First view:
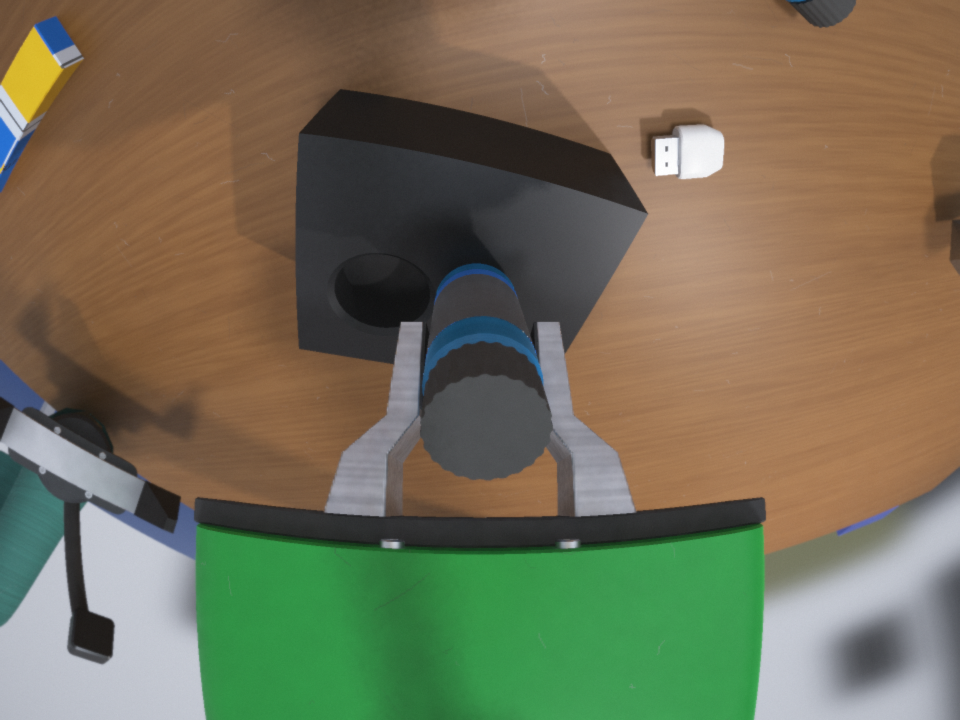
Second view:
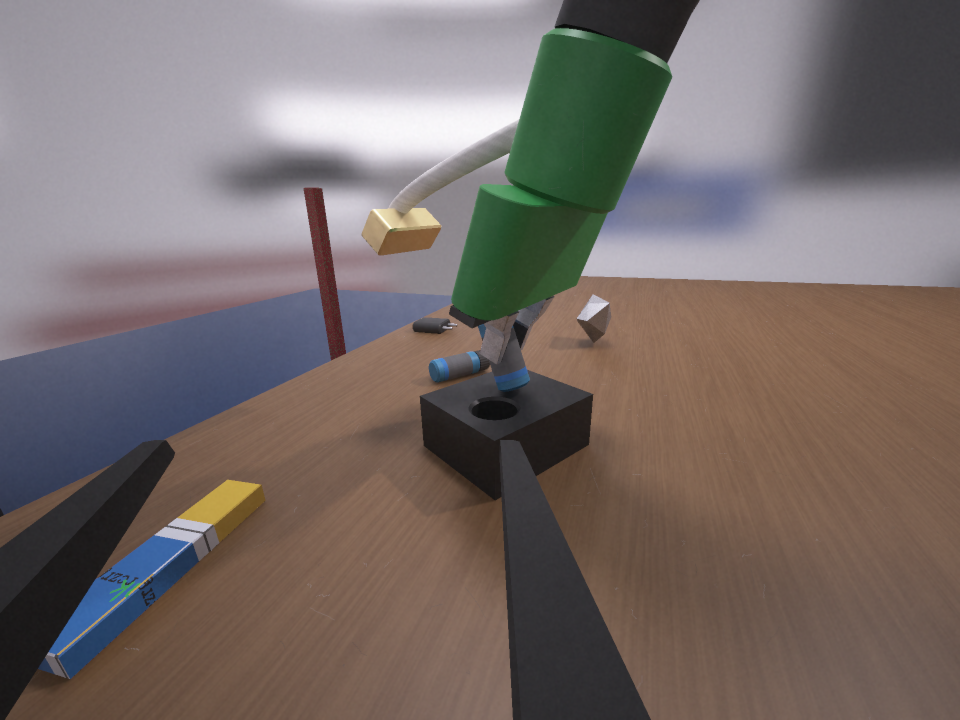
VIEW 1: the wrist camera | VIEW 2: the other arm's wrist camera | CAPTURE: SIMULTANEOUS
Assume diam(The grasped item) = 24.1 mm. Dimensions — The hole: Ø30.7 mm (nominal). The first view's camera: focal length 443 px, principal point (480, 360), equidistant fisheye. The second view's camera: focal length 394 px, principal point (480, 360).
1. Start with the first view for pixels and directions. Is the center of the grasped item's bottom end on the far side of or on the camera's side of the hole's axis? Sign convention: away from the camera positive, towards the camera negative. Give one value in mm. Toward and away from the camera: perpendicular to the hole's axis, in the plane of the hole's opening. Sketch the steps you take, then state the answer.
The first view: leading end at (475, 300), hole at (380, 297)
The second view: leading end at (514, 386), hole at (494, 407)
Let g be the gap along the axis, d the offset away from the first view's camera, and s the offset to the right in the first view
s ≈ 28.9 mm
In the first view it looks -5.0 mm out along the axis: 0.68 g + 0.73 d - 0.11 s = -5.0
In the second view it looks 14.9 mm out along the axis: 0.89 g - 0.3 d + 0.33 s = 14.9
Solving: g = 3.9 mm, d = -6.2 mm
Answer: -6.2
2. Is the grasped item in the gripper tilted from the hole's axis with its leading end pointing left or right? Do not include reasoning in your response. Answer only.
Right
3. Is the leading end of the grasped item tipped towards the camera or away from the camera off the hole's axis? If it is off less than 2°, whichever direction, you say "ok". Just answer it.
Away
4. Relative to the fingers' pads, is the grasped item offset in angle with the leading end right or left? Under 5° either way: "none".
none
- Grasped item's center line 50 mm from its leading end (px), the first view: (483, 389)
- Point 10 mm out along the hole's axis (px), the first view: (376, 320)
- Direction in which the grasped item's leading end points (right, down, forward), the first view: [-0.04, -0.47, 0.88]
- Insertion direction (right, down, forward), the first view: [-0.02, -0.76, 0.65]
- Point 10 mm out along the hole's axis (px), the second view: (494, 394)
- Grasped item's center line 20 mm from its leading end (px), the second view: (506, 360)
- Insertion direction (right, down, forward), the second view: [0.02, 0.94, 0.34]
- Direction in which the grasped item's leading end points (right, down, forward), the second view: [0.31, 0.95, 0.10]
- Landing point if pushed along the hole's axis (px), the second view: (514, 391)
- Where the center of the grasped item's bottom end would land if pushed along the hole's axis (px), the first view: (475, 292)
